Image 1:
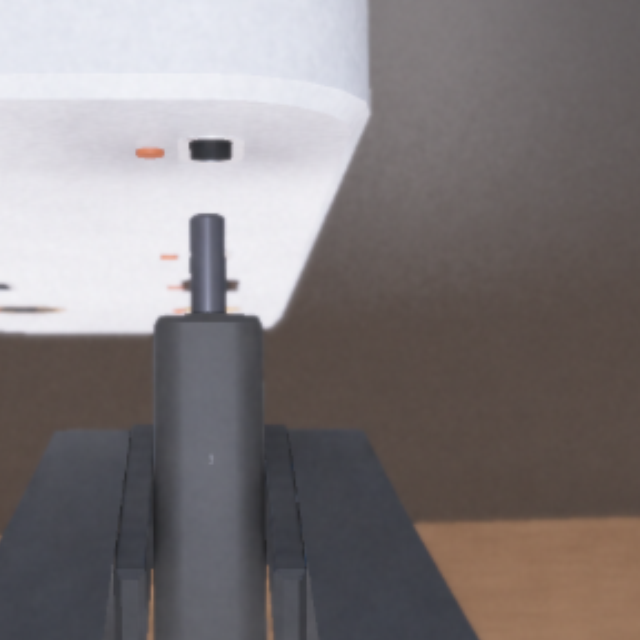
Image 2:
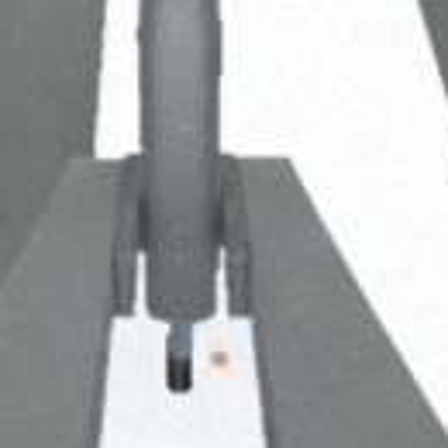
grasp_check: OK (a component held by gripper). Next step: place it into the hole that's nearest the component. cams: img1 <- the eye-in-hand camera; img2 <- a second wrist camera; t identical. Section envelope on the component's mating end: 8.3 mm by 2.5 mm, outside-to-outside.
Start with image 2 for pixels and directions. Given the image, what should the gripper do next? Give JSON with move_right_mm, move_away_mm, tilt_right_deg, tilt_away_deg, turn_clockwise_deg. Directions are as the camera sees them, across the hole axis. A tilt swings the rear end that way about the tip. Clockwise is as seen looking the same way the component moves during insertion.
{"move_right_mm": -0.3, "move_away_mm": 0.0, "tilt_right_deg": 0, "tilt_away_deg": 0, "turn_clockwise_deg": 0}
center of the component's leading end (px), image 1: [207, 221]
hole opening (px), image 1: [210, 150]
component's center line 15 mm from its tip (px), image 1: [209, 437]
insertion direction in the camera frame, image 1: [0.00, -0.98, 0.19]
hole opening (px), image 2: [179, 360]
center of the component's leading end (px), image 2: [181, 328]
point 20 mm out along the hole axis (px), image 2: [178, 225]
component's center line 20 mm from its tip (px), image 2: [180, 187]
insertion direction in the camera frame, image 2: [0.01, 0.84, 0.54]
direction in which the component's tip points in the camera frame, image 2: [0.02, 0.84, 0.54]
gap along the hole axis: 5 mm
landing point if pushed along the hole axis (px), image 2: [181, 360]
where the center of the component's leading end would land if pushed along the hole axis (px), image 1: [207, 150]

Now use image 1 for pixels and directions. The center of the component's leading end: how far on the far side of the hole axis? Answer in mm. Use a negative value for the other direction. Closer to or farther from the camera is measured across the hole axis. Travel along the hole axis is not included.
0
